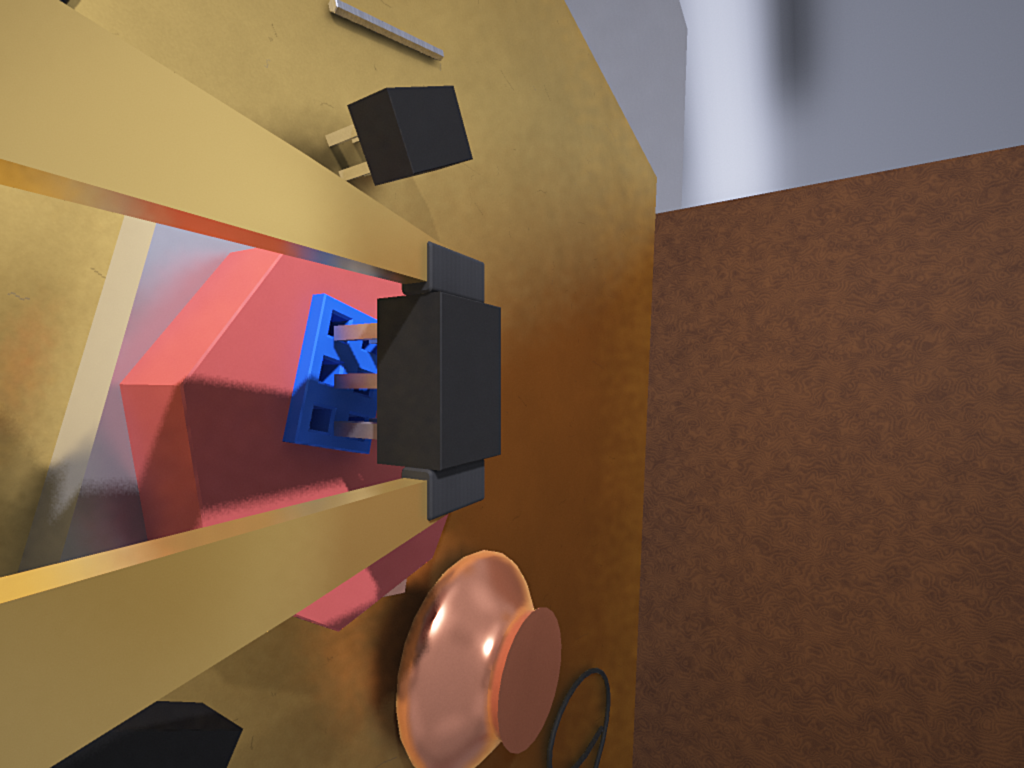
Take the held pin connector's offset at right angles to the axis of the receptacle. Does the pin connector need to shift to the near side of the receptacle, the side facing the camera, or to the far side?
near
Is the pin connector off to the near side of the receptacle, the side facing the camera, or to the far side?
far
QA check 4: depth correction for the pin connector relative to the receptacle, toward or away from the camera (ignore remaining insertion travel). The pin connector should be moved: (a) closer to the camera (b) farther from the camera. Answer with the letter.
a
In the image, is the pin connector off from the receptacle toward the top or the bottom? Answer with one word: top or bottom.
bottom
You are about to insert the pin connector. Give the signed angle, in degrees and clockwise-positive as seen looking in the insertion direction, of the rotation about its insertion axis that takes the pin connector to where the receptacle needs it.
+13°
